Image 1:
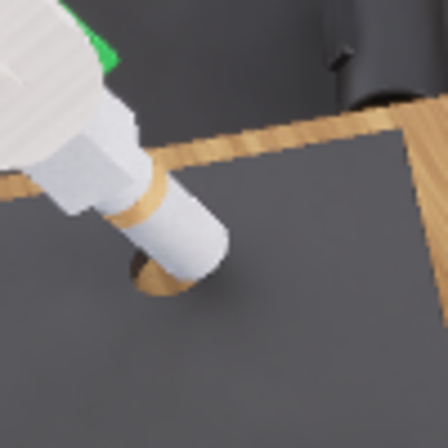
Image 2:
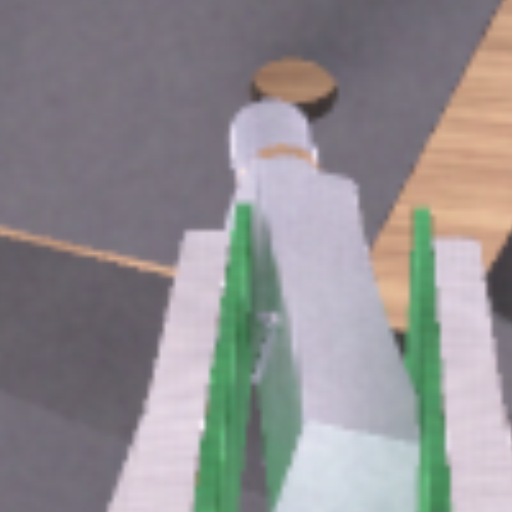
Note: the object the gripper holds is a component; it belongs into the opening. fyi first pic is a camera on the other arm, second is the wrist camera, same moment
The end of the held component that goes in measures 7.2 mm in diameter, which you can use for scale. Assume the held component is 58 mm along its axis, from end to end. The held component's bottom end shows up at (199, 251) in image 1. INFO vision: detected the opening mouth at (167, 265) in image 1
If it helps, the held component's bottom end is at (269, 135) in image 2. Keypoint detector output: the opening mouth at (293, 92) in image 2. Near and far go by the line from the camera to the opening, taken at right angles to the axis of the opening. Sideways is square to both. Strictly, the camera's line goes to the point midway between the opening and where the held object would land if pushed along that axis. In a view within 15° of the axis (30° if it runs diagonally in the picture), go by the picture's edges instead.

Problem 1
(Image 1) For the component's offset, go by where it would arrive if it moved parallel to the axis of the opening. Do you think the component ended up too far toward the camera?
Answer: Yes
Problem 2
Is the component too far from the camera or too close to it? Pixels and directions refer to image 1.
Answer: Too close to the camera, by 2 mm.
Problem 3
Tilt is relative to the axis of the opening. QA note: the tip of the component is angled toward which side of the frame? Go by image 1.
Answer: Right
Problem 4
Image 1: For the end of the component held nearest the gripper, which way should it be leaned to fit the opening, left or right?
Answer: right
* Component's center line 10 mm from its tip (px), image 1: (140, 198)
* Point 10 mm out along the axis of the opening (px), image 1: (145, 202)
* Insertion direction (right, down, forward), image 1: [0.04, 0.56, 0.83]
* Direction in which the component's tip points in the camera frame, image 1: [0.43, 0.45, 0.78]
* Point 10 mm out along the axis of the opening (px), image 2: (289, 172)
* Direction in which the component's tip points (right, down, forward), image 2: [-0.12, -0.43, 0.89]
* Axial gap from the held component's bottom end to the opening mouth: 2 mm
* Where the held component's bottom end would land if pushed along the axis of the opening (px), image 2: (270, 117)
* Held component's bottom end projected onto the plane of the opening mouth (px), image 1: (203, 266)
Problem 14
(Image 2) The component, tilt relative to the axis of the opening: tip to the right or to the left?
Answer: Left
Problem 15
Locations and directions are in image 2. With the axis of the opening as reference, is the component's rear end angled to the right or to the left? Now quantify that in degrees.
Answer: Right, 7.1 deg
